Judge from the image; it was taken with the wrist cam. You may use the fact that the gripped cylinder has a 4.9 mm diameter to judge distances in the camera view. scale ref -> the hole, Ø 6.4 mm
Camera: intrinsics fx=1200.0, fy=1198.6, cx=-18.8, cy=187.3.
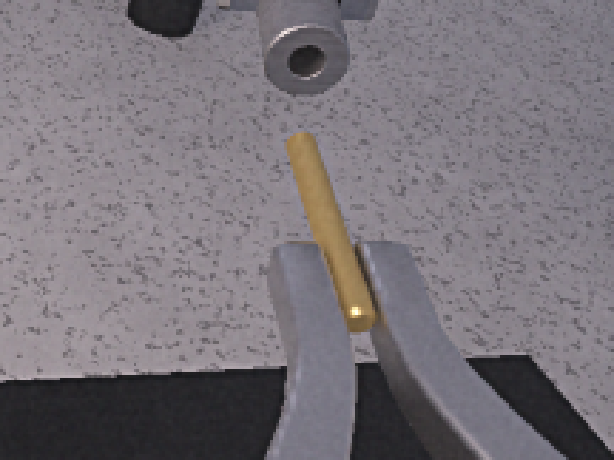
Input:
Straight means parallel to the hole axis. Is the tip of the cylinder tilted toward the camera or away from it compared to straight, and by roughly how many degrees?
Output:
Toward the camera, 2°
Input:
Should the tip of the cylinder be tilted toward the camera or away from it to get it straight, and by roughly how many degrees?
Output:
Away from the camera, 2°
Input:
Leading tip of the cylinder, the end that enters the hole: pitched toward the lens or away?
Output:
Toward the lens
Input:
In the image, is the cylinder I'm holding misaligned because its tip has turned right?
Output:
No
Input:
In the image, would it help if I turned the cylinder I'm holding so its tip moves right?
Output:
Yes
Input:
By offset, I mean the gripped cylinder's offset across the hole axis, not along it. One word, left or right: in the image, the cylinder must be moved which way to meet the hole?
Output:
right
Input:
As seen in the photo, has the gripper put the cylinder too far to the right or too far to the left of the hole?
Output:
It has put it too far to the left.
